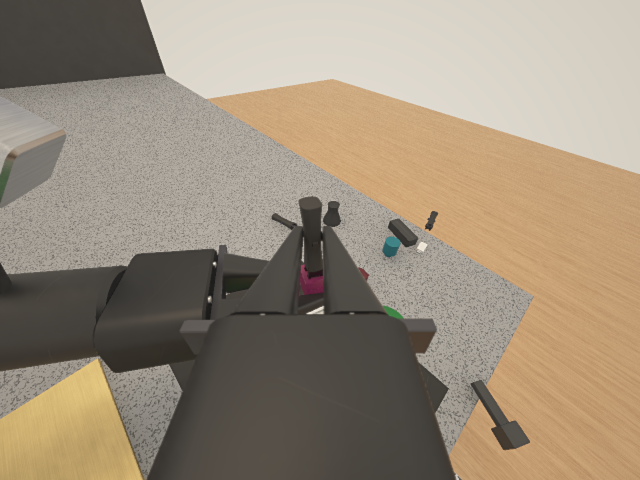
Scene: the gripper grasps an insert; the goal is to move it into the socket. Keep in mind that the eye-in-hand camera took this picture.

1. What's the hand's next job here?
It's lined up and straight, so slide it straight in.

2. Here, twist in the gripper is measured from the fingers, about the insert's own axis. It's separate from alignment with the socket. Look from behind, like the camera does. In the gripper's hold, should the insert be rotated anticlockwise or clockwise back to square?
It should be rotated clockwise by 19 degrees.

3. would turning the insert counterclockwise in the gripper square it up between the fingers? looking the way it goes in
no

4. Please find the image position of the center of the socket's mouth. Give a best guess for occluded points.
x=314, y=271

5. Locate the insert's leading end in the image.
x=314, y=271

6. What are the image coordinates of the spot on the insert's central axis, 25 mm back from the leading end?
x=312, y=246

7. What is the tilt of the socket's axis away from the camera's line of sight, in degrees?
44

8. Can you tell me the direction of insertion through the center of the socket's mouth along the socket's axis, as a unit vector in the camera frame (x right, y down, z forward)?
[0.02, 0.78, 0.62]

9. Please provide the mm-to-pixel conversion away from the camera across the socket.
0.9

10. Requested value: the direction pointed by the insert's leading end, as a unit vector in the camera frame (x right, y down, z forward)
[0.03, 0.78, 0.62]

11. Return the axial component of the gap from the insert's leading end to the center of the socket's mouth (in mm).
0.6

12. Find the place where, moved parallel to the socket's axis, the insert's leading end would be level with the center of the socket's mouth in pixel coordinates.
x=314, y=271

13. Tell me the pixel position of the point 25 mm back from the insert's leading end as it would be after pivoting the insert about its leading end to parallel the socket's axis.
x=312, y=246
